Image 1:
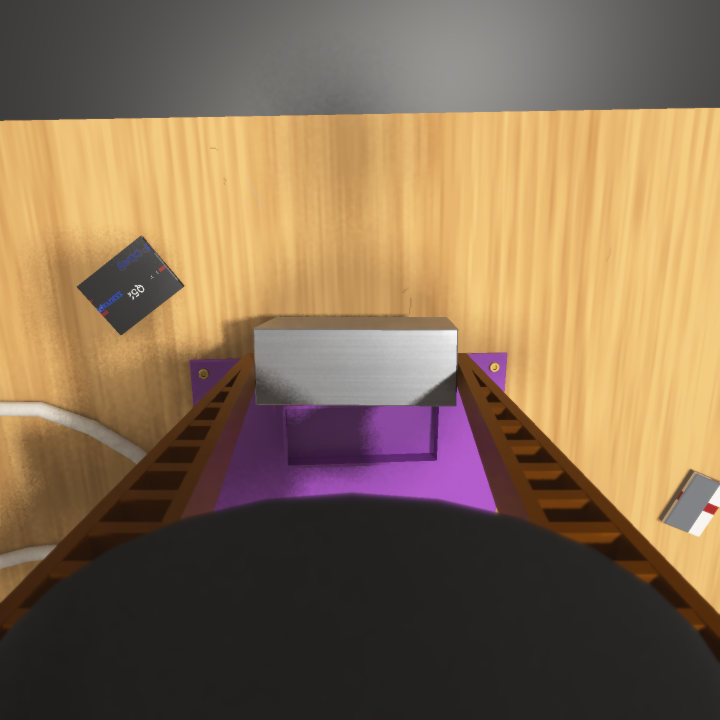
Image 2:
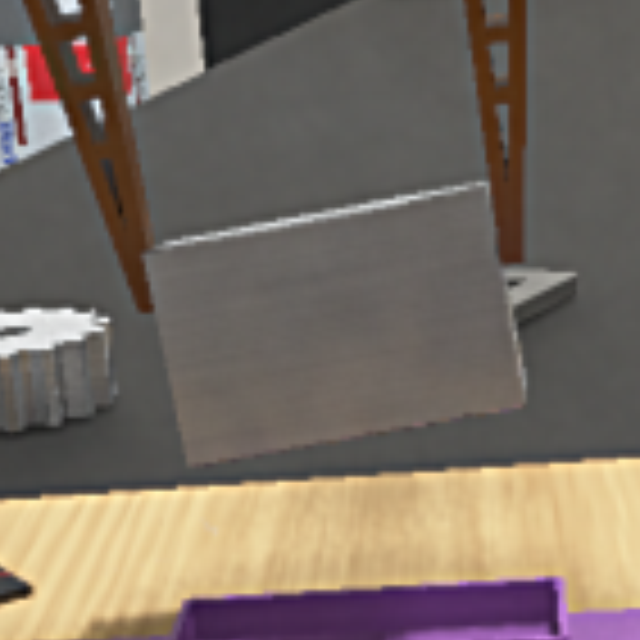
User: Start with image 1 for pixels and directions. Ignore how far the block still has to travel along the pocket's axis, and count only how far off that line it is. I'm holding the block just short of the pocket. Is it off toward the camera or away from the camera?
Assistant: It's off toward the camera.
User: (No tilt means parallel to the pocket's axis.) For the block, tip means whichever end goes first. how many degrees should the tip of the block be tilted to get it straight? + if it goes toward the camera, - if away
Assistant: +9.1°
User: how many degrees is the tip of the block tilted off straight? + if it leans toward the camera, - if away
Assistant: -9.1°
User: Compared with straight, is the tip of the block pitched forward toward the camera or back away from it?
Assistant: The tip is pitched back away from the camera.
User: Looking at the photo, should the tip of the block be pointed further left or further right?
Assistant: It should be pointed further left.
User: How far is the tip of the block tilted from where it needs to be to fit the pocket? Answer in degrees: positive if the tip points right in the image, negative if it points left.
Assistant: +5.3°
